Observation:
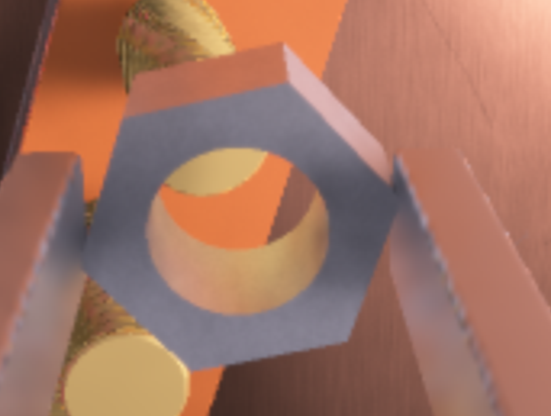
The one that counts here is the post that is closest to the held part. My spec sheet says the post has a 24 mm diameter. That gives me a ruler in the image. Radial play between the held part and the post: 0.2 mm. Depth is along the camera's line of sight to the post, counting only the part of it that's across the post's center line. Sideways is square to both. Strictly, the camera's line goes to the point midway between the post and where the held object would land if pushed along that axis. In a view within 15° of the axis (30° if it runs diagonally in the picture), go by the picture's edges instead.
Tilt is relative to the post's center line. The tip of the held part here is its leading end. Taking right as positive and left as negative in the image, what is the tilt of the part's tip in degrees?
8°

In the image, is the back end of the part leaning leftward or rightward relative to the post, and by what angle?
Leftward, 8°

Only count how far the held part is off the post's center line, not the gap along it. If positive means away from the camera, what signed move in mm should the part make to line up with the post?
-0.9 mm

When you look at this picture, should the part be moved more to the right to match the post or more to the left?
left
